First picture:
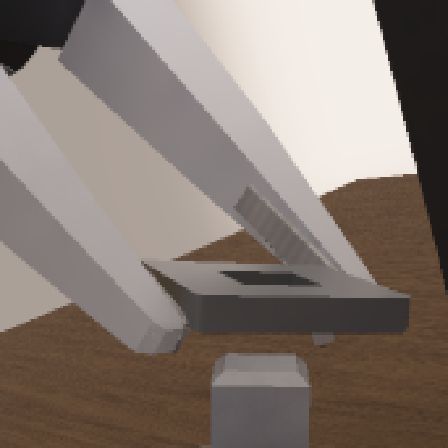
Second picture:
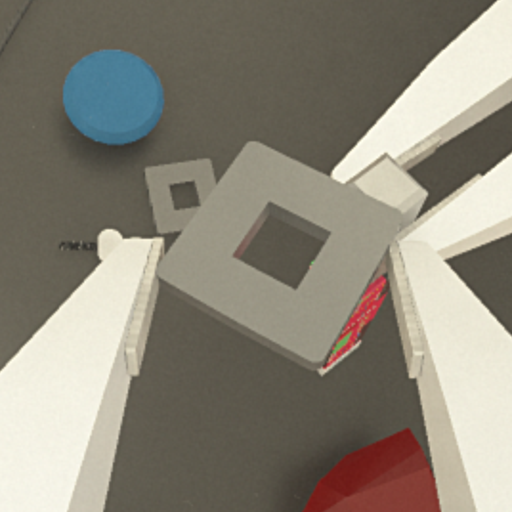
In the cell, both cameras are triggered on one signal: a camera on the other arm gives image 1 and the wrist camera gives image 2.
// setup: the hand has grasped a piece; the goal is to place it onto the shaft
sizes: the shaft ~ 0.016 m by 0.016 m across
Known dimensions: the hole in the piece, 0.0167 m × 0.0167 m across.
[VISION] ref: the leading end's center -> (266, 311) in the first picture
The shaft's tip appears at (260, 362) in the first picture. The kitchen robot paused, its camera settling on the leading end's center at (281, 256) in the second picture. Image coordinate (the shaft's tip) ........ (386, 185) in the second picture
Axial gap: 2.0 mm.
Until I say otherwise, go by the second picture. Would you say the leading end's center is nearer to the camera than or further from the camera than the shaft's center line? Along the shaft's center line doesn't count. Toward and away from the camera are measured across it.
Nearer
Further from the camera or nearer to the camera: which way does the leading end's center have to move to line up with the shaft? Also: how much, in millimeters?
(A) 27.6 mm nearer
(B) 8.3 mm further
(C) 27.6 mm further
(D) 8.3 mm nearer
C
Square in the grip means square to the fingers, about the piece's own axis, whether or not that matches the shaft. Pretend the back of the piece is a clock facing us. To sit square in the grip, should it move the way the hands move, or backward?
It should move backward, 30°.
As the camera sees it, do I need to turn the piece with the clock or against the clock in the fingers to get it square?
against
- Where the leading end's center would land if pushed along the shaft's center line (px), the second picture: (281, 259)
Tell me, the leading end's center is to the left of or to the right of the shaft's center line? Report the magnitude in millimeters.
Left, 19.7 mm
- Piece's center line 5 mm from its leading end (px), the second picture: (282, 247)
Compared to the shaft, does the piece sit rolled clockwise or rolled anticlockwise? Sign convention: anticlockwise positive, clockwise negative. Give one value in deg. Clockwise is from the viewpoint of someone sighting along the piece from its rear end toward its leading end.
20
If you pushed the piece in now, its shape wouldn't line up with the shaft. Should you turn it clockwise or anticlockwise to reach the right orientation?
Turn it clockwise.
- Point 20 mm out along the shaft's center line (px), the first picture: (263, 243)
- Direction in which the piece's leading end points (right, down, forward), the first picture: [-0.08, 1.00, 0.00]
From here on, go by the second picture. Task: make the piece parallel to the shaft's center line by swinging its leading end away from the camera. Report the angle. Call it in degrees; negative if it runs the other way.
1
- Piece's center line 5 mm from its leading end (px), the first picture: (268, 287)
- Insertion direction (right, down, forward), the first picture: [-0.02, 1.00, 0.02]
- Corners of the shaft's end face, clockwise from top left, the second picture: (353, 182), (387, 157), (419, 188), (385, 215)
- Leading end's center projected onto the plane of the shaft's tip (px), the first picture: (266, 321)
